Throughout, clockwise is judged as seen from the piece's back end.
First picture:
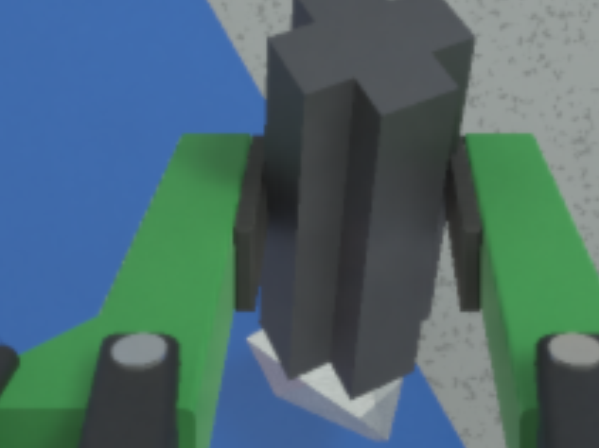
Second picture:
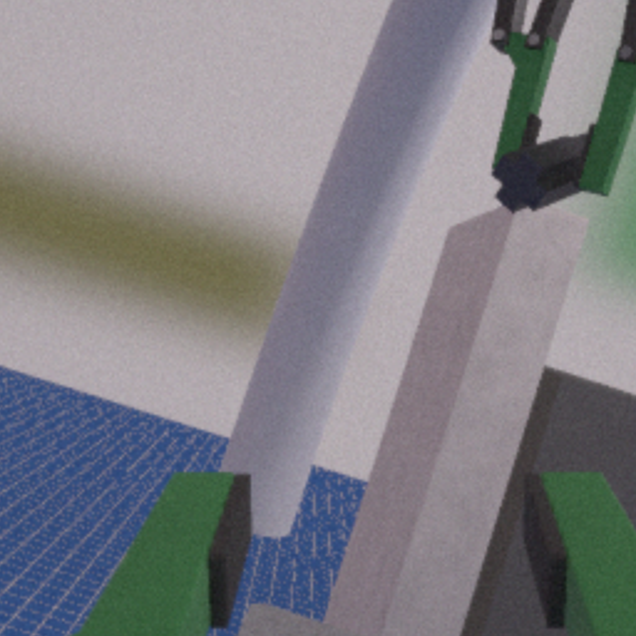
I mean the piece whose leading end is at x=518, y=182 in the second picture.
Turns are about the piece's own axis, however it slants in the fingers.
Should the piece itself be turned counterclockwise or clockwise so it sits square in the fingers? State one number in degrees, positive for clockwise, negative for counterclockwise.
28

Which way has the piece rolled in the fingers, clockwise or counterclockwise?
Counterclockwise
